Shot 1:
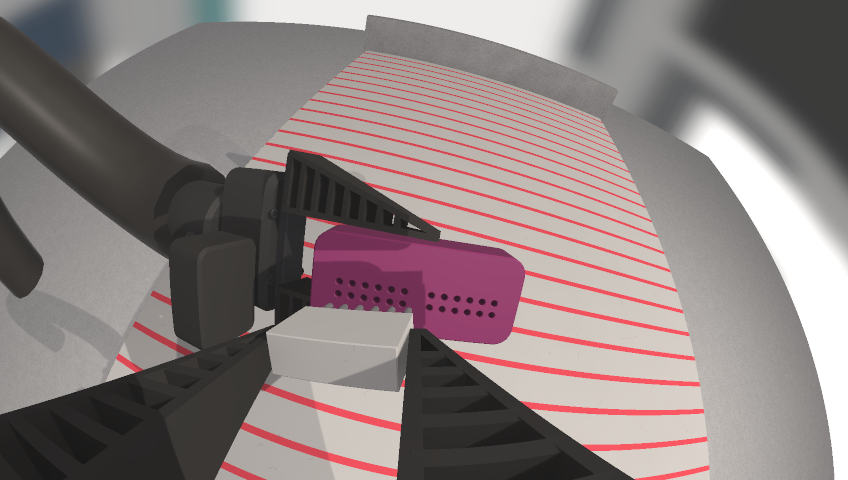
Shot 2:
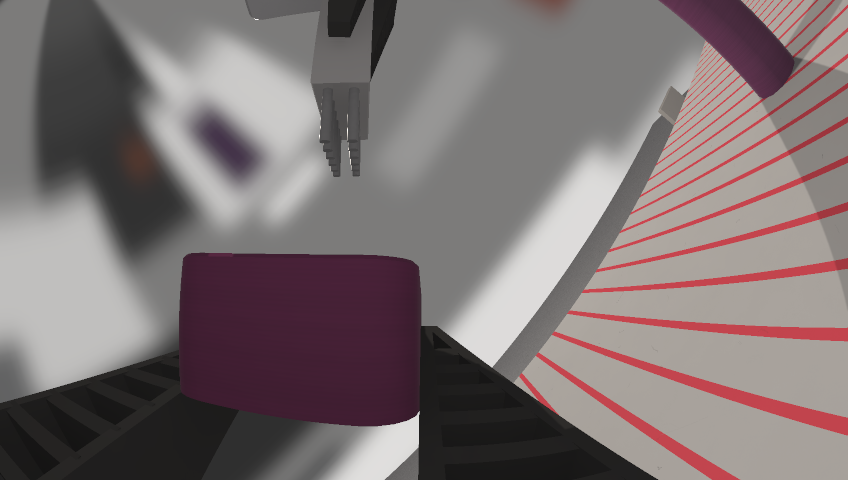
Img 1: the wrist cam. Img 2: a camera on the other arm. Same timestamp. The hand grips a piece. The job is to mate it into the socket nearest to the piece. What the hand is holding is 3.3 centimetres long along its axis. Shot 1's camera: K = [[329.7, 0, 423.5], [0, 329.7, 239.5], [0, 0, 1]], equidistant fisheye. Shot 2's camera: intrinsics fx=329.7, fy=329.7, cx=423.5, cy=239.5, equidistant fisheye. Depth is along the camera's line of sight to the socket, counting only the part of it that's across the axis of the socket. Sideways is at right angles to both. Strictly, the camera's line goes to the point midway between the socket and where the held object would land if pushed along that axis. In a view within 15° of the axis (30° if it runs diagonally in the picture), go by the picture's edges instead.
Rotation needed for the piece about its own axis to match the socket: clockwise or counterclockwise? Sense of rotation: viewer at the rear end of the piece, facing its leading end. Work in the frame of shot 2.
clockwise
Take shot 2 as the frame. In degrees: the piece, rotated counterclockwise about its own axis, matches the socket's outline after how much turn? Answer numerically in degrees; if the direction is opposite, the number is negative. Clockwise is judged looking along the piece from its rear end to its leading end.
-9
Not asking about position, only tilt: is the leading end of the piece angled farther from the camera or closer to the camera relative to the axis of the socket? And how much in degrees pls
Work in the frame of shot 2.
farther, 9°
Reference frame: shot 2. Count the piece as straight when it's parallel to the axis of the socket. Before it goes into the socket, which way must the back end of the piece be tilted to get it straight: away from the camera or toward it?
The back end must be tilted 9° away from the camera.
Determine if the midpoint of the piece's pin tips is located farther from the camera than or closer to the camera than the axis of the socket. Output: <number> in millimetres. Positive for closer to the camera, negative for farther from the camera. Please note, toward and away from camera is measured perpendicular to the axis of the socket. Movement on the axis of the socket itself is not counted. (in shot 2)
-2
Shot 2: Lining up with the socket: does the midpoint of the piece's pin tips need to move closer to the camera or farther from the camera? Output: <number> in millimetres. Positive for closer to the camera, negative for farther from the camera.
2
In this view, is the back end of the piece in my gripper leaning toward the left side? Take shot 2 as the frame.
Yes
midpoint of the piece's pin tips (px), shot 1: (368, 316)
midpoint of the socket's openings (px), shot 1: (370, 293)
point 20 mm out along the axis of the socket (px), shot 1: (363, 312)
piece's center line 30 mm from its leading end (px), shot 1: (333, 357)
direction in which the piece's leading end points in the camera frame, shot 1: [0.12, -0.11, 0.99]
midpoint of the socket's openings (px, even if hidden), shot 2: (338, 275)
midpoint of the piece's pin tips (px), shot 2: (343, 161)
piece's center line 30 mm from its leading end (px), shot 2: (348, 49)
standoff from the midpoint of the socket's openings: 25 mm
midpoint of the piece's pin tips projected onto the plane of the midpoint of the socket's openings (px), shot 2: (335, 276)
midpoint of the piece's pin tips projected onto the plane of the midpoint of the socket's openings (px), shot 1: (376, 291)
